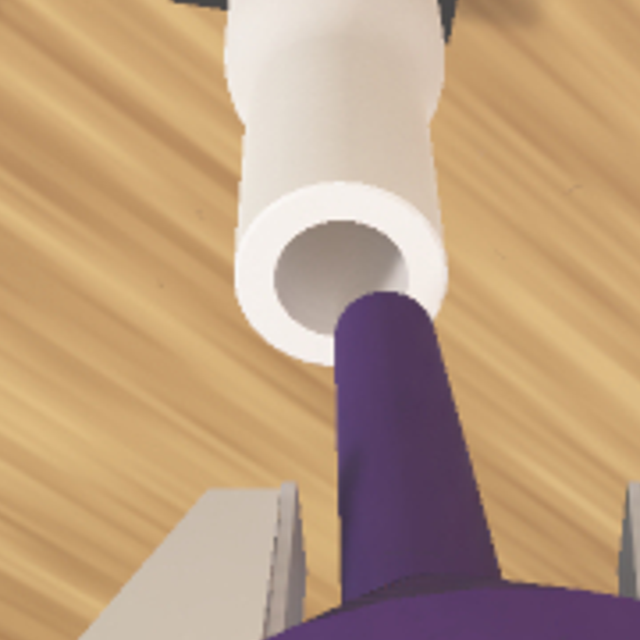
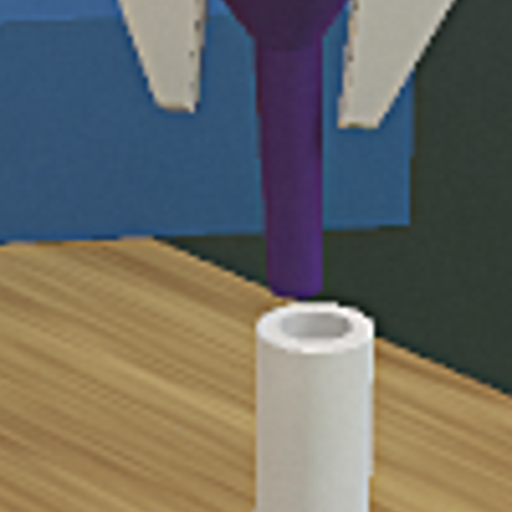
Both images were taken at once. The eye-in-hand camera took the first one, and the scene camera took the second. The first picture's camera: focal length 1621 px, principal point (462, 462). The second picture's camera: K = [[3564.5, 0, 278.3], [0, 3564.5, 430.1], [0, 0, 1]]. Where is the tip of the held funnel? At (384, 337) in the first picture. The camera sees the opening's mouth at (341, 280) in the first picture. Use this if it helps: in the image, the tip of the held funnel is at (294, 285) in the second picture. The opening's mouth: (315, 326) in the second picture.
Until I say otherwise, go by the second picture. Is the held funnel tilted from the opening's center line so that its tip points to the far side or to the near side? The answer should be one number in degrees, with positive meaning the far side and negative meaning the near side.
7
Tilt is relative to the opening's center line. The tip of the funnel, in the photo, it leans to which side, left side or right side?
right
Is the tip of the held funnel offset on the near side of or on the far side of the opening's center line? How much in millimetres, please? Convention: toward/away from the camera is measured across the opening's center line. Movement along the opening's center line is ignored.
2.5 mm to the far side
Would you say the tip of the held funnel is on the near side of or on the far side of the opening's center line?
Far side
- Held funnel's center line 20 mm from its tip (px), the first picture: (401, 448)
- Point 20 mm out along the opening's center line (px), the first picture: (345, 409)
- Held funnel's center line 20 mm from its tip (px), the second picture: (291, 178)
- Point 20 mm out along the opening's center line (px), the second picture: (317, 212)
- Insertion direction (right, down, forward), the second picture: [-0.01, 0.90, 0.44]
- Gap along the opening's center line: 6.0 mm
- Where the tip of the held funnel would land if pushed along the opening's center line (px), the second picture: (294, 319)
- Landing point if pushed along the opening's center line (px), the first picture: (382, 301)
